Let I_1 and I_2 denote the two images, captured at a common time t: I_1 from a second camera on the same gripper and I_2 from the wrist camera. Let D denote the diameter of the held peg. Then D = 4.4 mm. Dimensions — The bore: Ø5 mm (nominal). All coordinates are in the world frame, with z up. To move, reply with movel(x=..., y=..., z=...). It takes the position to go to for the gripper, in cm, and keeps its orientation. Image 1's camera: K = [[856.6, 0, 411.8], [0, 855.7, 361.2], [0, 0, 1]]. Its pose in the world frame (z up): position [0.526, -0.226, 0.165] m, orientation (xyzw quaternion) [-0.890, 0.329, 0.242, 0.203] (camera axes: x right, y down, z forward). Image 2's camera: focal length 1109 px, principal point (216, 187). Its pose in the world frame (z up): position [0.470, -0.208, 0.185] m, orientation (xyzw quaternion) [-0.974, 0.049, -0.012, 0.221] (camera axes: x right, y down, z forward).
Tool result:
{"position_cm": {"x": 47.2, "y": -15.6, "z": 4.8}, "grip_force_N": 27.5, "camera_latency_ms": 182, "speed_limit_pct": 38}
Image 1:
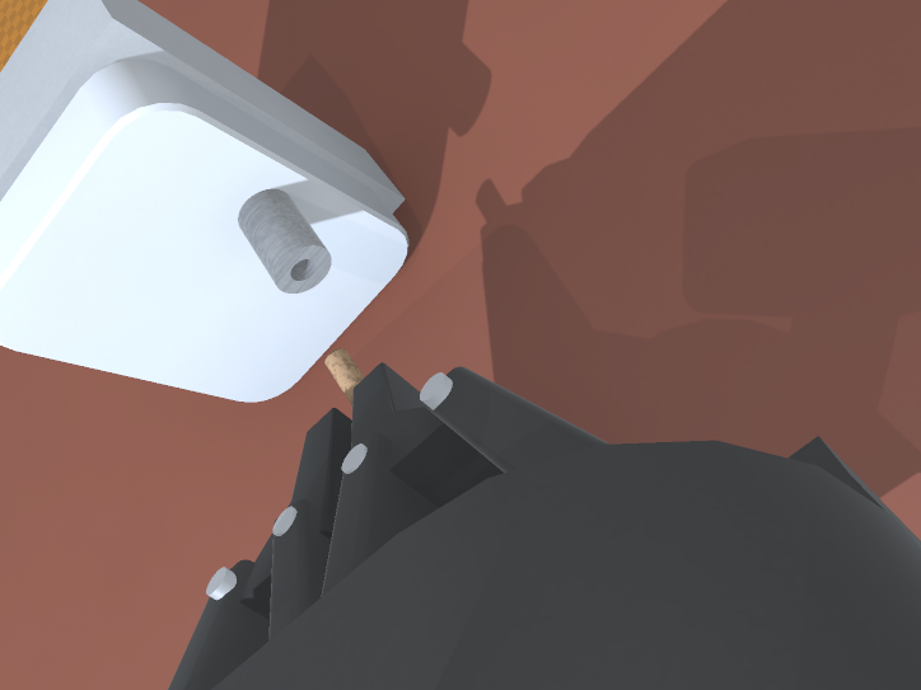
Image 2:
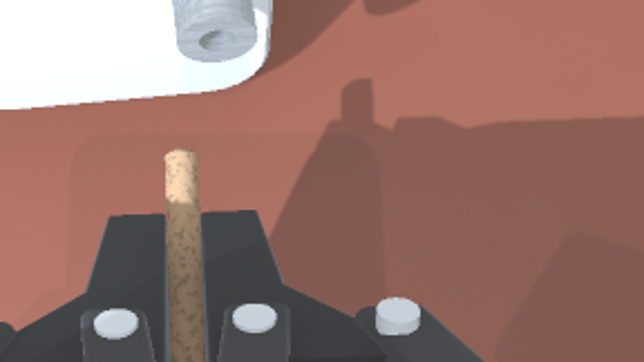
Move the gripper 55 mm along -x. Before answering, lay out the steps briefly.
Now at {"x": 47.2, "y": -15.6, "z": 4.8}
Move by {"x": -5.5, "y": 0.0, "z": 0.0}
x: 47.2 - 5.5 = 41.7
y: -15.6 + 0.0 = -15.6
z: 4.8 + 0.0 = 4.8
Answer: movel(x=41.7, y=-15.6, z=4.8)
